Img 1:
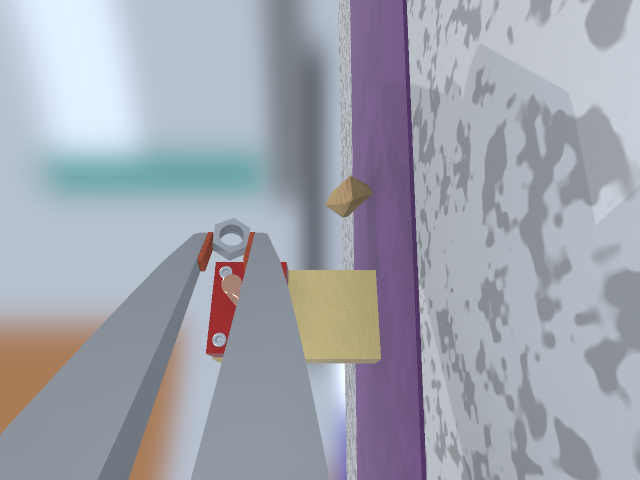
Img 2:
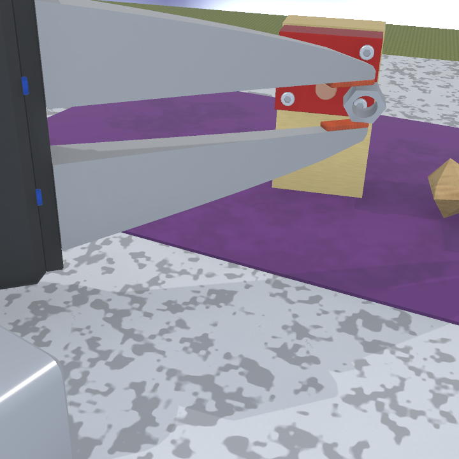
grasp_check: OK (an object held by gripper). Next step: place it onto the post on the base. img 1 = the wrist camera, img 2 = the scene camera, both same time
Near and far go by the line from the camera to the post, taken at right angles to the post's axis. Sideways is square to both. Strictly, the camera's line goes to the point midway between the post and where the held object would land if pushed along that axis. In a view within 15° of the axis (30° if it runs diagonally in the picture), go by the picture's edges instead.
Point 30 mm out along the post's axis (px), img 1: (211, 255)
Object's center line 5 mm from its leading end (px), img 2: (364, 104)
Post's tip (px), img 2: (325, 89)
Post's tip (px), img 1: (231, 283)
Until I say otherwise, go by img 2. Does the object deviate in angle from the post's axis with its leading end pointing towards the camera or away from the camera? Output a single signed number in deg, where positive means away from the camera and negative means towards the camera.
-12
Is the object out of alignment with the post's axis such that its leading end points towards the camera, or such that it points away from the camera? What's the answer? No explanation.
Towards
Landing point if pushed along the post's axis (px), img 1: (234, 249)
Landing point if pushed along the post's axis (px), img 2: (364, 93)
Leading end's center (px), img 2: (364, 97)
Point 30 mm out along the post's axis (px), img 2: (318, 115)
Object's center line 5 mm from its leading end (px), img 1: (231, 237)
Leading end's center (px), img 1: (231, 243)
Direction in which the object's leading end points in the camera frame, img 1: [-0.22, 0.47, 0.85]
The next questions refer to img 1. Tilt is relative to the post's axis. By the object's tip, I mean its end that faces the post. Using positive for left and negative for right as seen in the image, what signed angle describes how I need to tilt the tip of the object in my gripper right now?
-14°
